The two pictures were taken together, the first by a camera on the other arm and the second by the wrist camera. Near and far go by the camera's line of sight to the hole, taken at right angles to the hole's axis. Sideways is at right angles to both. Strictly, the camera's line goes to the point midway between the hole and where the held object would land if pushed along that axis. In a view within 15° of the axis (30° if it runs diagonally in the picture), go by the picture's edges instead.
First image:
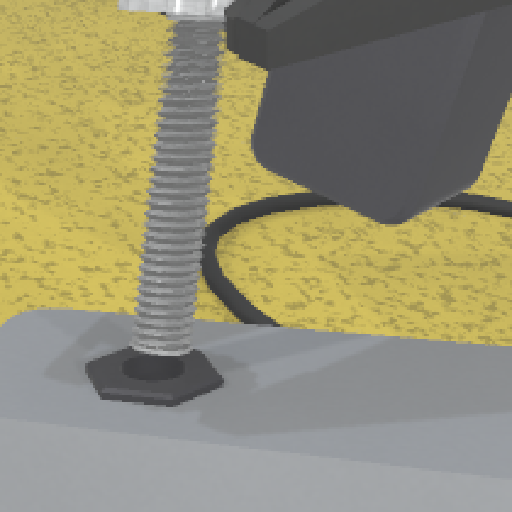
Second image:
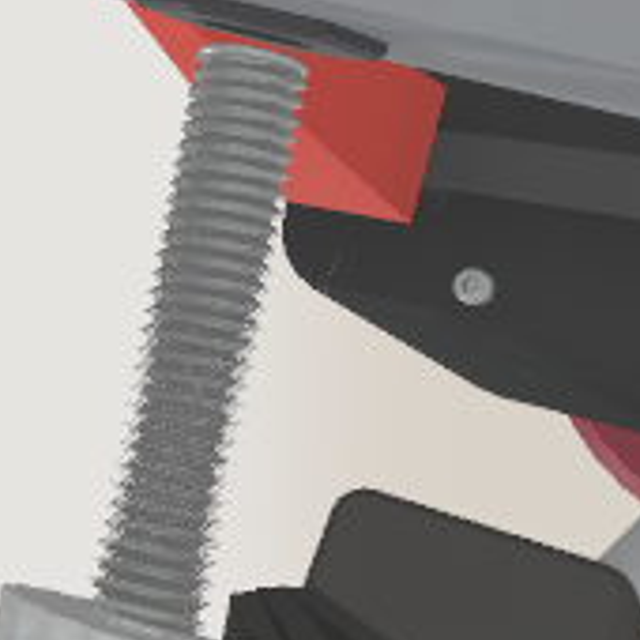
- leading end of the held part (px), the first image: [160, 348]
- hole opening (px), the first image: [153, 367]
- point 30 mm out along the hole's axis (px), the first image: [158, 44]
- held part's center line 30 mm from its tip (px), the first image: [199, 19]
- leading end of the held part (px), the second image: [252, 57]
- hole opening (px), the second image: [253, 33]
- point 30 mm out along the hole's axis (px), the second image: [122, 558]
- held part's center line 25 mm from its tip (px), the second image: [163, 520]
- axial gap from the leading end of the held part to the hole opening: 1 mm
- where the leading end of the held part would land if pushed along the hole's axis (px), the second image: [258, 33]
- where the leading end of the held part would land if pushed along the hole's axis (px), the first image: [160, 362]
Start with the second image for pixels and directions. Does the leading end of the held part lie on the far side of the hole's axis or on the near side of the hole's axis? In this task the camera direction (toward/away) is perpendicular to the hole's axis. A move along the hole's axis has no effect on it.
near side
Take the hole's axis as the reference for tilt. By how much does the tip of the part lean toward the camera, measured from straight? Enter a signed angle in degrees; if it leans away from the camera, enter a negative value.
-10°
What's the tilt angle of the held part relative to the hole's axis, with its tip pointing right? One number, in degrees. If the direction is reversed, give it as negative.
-3
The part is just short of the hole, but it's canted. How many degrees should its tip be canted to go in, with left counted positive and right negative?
-3°
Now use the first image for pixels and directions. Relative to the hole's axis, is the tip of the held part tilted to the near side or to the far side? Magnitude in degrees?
near side, 9°
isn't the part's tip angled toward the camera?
yes
